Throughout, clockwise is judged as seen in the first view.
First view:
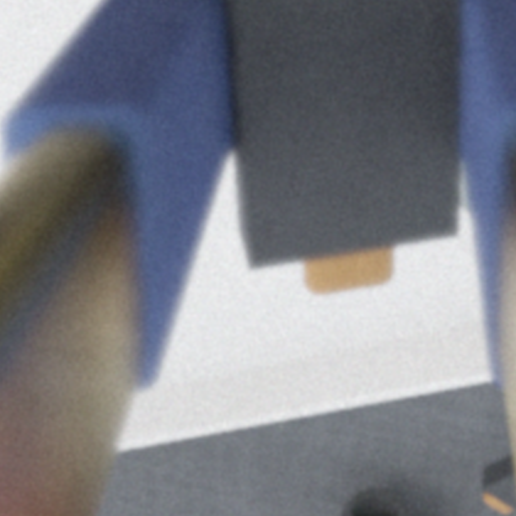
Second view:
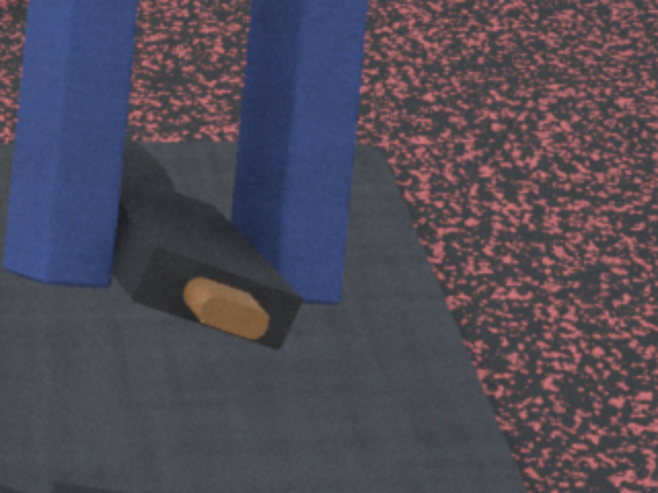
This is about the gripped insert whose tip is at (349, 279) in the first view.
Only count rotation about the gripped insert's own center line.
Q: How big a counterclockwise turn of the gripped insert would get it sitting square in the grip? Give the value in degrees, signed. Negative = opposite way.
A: -14

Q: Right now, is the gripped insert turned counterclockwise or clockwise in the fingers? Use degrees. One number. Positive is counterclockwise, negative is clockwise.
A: 14
